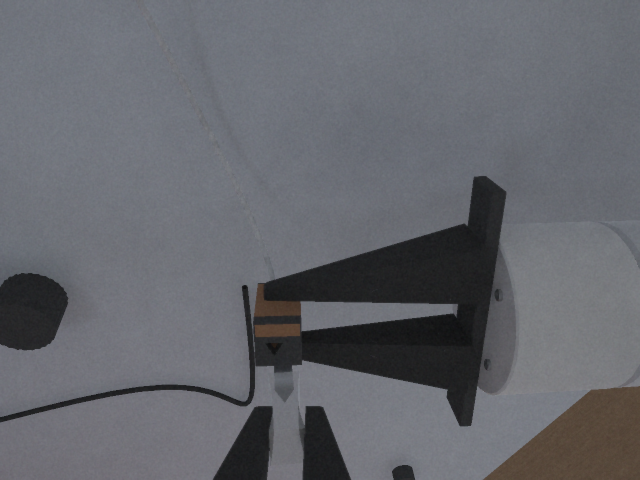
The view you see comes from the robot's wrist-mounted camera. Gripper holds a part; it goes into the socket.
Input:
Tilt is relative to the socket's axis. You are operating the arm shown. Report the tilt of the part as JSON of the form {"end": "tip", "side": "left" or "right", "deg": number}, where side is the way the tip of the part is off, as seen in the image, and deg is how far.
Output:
{"end": "tip", "side": "left", "deg": 3}

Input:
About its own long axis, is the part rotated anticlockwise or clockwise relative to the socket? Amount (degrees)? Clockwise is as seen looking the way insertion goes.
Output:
0°

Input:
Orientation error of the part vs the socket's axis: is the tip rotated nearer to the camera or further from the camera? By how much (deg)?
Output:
0°
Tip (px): (282, 360)
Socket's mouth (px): (274, 347)
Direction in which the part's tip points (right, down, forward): [-0.10, -0.41, 0.91]
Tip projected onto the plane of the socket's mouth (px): (282, 350)
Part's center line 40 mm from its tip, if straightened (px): (280, 438)
